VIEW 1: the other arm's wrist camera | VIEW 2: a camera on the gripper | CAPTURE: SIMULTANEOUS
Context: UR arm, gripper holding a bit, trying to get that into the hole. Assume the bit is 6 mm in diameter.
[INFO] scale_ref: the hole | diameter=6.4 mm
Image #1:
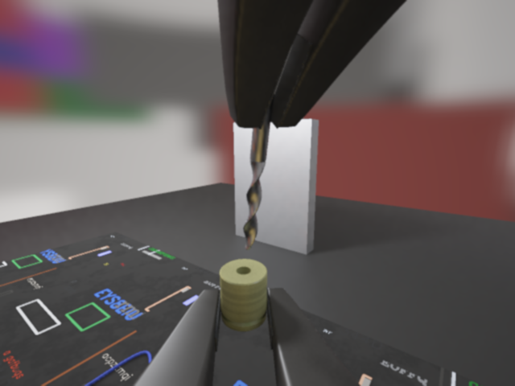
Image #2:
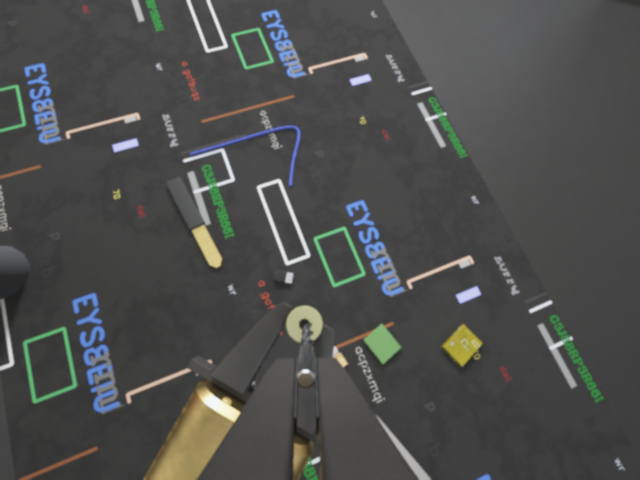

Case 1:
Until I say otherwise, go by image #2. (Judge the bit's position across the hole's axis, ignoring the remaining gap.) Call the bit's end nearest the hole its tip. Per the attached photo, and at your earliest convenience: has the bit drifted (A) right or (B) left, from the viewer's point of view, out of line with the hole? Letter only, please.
A
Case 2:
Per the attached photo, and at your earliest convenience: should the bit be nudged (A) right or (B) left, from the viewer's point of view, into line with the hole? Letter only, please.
B
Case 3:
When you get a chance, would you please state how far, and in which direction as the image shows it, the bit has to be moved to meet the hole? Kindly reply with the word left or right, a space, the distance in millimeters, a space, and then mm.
left 2 mm
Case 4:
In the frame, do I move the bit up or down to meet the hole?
up
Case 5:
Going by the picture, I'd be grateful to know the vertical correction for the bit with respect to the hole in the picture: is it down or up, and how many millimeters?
Up, 1 mm
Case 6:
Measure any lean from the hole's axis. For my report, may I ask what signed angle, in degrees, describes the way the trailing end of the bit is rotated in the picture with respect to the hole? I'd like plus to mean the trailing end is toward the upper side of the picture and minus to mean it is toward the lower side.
-12°
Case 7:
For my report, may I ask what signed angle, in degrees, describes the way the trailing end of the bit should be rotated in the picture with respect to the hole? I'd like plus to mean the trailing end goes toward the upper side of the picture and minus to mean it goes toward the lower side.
+12°
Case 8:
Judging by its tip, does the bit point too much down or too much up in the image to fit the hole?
up
